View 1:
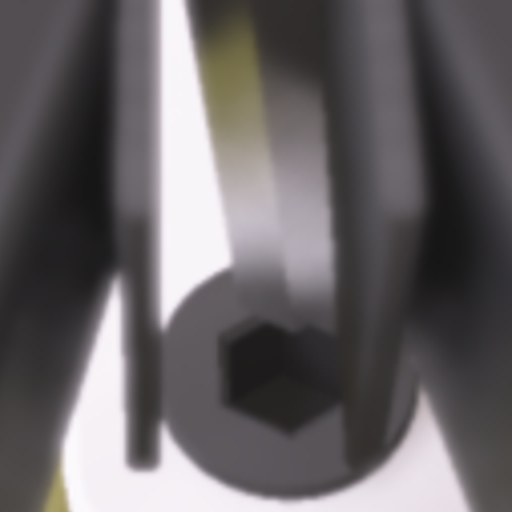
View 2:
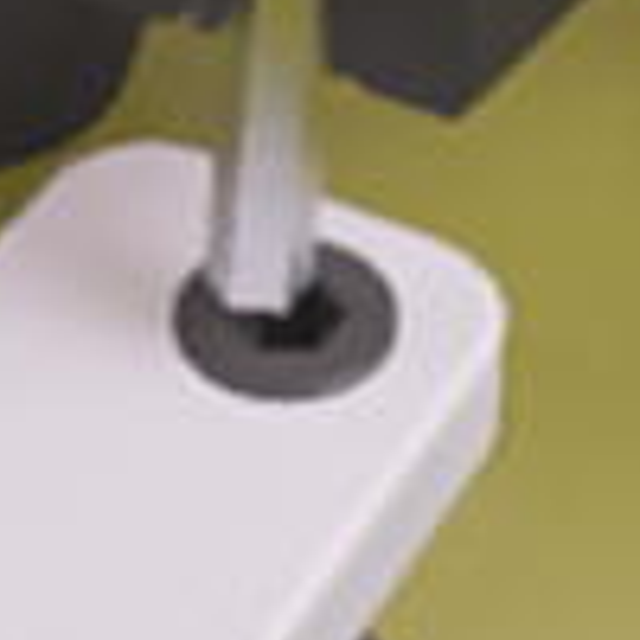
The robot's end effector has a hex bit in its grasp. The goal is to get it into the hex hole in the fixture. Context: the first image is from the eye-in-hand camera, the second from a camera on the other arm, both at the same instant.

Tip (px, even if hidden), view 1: [292, 280]
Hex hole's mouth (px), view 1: [286, 366]
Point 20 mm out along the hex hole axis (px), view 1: [288, 205]
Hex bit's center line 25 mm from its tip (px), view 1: [264, 70]
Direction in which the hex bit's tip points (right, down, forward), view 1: [0.11, 0.61, 0.78]
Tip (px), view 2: [257, 279]
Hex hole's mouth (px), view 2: [285, 309]
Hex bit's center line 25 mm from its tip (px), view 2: [281, 18]
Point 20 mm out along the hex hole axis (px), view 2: [283, 110]
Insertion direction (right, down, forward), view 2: [0.01, 0.77, 0.64]
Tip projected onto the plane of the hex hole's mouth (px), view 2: [258, 333]
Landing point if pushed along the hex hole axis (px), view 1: [291, 322]

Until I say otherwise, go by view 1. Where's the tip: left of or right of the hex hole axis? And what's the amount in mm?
Right, 0.3 mm

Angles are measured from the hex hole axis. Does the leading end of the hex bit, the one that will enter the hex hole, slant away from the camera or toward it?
away

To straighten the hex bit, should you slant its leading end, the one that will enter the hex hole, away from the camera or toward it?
toward

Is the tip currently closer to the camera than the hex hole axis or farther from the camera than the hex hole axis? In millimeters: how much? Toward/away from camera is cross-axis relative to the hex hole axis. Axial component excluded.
Farther, 3.3 mm

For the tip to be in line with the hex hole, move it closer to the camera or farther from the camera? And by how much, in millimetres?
Closer, 3.3 mm

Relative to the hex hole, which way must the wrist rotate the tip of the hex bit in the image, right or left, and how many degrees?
Left, 4 degrees

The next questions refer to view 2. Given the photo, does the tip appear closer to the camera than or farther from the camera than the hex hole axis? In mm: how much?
Closer, 2.5 mm

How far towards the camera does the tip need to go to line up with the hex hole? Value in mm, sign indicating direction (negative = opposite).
-2.5

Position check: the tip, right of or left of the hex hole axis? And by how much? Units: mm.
Left, 2.1 mm

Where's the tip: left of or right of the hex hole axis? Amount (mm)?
Left, 2.1 mm
